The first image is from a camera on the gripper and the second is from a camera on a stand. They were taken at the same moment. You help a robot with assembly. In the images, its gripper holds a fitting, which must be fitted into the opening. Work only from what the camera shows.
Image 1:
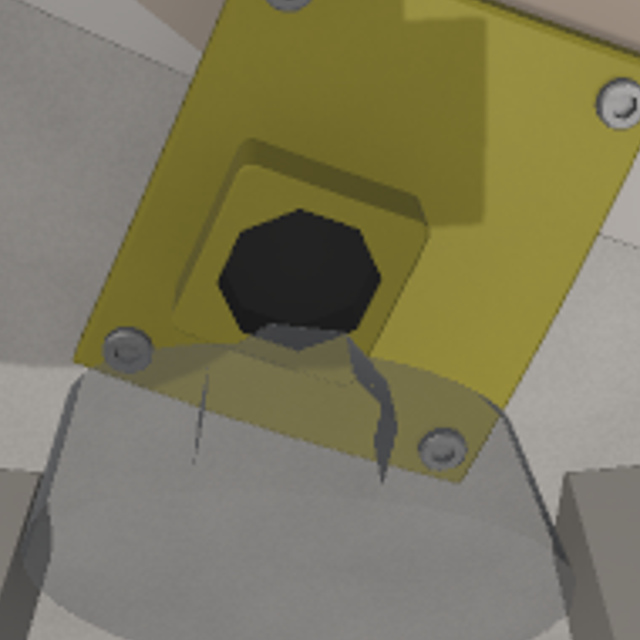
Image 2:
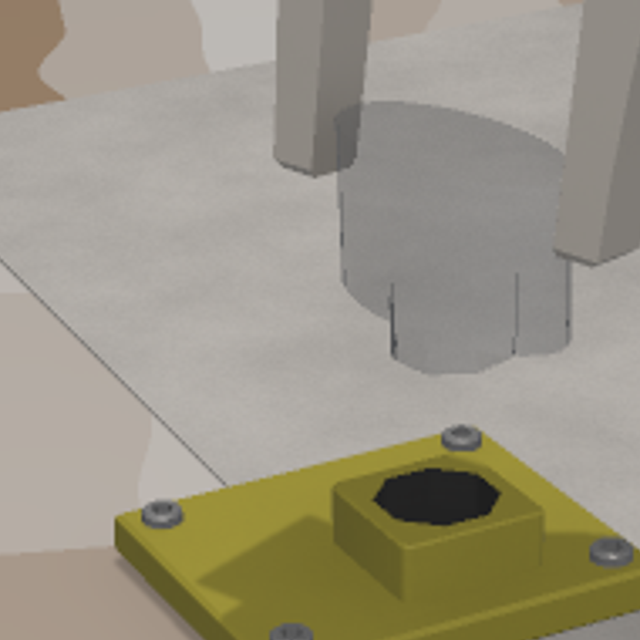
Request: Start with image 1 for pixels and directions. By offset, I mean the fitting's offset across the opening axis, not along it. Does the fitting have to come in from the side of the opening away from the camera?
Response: Yes
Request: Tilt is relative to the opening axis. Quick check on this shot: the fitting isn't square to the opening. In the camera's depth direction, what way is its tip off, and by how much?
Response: Away from the camera, 2.2°
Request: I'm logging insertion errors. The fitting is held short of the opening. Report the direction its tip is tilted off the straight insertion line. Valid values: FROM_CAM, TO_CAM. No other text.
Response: FROM_CAM
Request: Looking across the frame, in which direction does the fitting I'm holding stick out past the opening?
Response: To the left.
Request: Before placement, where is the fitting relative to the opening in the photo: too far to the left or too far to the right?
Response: It's too far to the left.
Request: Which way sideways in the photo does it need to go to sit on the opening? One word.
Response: right
